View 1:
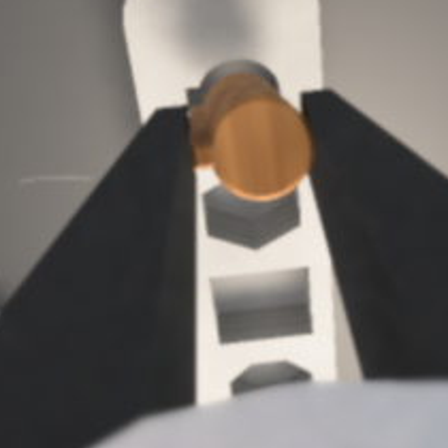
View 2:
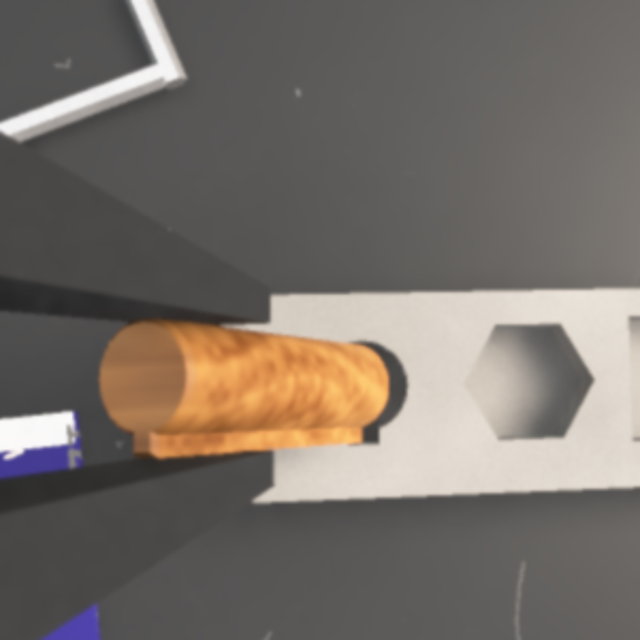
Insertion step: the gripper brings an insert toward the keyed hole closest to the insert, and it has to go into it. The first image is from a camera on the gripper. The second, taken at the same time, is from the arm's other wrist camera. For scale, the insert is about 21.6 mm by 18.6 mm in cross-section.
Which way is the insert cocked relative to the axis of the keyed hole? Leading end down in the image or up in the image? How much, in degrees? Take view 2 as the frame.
1° down
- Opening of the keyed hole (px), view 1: (239, 94)
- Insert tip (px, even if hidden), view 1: (241, 110)
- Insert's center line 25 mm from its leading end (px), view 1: (247, 122)
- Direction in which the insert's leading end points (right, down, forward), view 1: [-0.07, -0.12, 0.99]
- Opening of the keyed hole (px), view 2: (362, 386)
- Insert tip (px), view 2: (352, 386)
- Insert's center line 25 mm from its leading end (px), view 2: (288, 383)
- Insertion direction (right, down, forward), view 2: [-0.10, 0.03, 0.99]
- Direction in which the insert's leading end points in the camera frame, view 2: [0.38, 0.05, 0.92]
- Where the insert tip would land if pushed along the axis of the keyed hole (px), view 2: (353, 386)
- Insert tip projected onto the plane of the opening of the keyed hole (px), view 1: (238, 88)
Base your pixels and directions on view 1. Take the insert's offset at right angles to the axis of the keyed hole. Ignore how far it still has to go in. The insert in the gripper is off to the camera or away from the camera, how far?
To the camera, 2.0 mm.
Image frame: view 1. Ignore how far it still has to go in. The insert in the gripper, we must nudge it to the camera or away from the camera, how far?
Away from the camera, 2.0 mm.
